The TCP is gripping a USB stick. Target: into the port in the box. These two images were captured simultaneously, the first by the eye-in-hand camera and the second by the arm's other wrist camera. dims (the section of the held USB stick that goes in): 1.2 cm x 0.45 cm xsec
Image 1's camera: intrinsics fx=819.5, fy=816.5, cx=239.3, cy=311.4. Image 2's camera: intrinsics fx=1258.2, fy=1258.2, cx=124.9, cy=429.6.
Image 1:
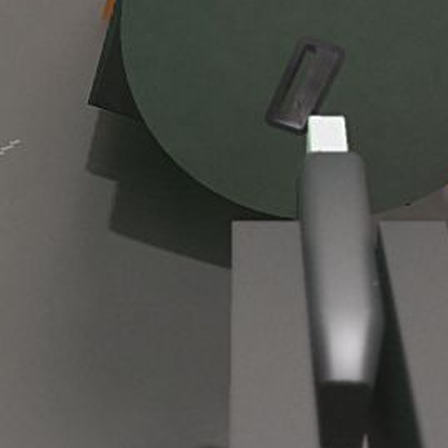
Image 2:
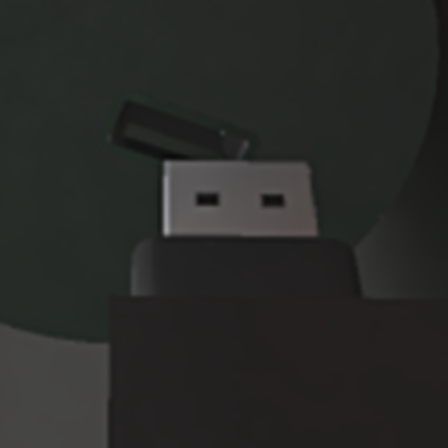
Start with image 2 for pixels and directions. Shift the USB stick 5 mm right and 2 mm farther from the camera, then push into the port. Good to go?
No. That move goes the wrong way. Roll the USB stick 20.4 degrees clockwise, as seen from its back end. Move the USB stick 5 mm left and 2 mm farther from the camera. Then push it straight in.
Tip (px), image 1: (323, 156)
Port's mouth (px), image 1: (303, 87)
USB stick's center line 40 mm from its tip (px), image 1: (338, 381)
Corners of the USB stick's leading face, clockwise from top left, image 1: (308, 115), (344, 116), (336, 194), (303, 193)
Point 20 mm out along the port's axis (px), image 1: (313, 170)
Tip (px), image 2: (234, 182)
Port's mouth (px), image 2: (178, 141)
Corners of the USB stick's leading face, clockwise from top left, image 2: (165, 158), (308, 161), (301, 205), (163, 202)
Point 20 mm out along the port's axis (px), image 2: (187, 272)
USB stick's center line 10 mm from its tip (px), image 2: (240, 255)
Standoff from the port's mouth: 10 mm
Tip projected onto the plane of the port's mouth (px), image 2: (227, 120)
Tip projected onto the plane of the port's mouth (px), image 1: (318, 115)
